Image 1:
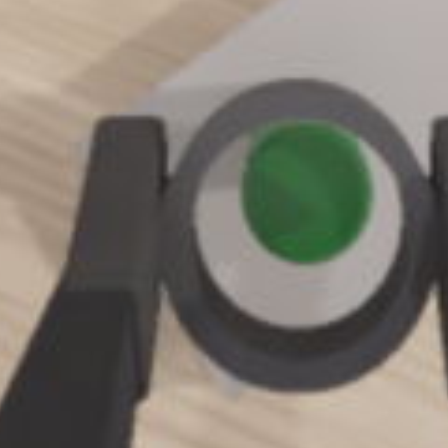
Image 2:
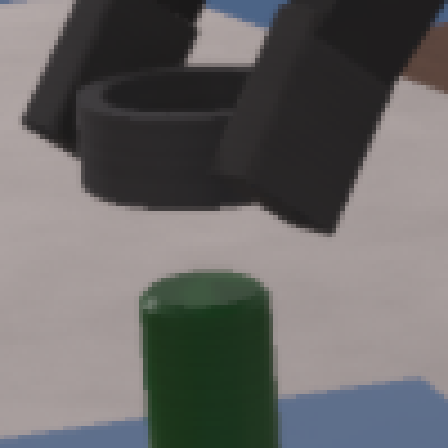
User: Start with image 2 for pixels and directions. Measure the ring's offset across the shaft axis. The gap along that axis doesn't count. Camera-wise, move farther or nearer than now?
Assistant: Farther
